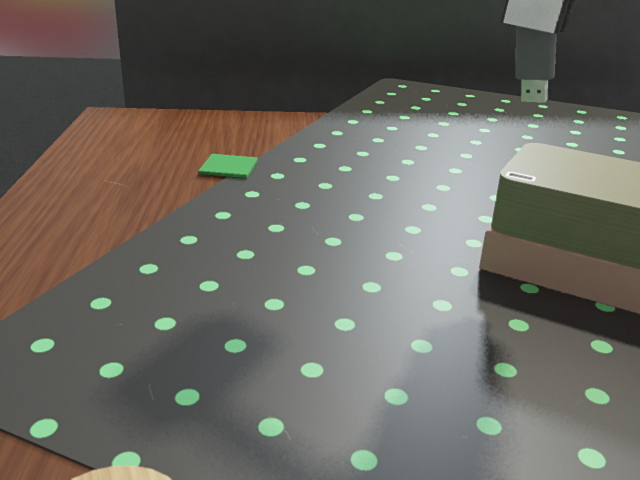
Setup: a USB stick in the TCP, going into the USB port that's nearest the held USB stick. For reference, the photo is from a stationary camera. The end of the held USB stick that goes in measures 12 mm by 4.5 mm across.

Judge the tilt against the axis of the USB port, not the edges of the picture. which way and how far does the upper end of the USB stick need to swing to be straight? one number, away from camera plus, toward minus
+7.2°
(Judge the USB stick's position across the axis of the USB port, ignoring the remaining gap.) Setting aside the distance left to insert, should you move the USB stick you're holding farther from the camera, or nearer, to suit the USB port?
Farther
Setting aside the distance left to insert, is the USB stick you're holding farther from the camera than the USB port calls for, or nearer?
Nearer
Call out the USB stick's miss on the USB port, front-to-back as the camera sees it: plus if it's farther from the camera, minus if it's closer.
-4 mm
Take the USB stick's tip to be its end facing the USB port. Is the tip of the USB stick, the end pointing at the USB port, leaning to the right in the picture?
Yes
